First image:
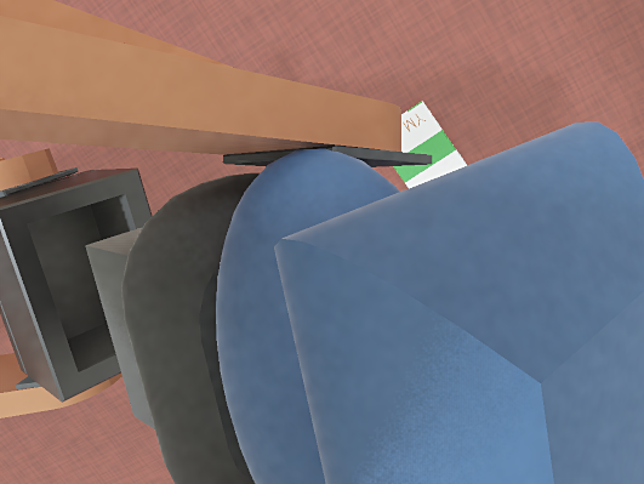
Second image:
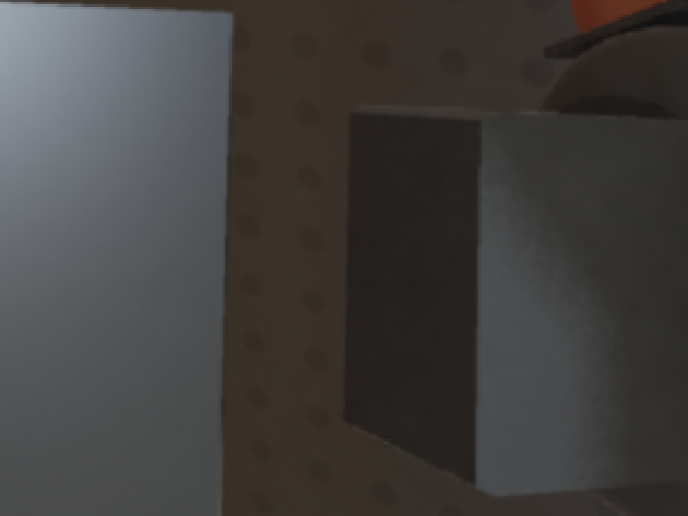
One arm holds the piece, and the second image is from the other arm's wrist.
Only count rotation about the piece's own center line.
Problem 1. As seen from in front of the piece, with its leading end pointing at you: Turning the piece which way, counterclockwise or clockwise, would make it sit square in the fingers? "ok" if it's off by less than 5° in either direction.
Counterclockwise

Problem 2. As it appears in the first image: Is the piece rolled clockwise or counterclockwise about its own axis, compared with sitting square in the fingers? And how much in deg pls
Counterclockwise, 16°

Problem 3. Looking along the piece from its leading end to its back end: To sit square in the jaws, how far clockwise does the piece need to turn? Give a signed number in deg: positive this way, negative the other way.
-16

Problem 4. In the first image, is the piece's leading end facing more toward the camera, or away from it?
Away
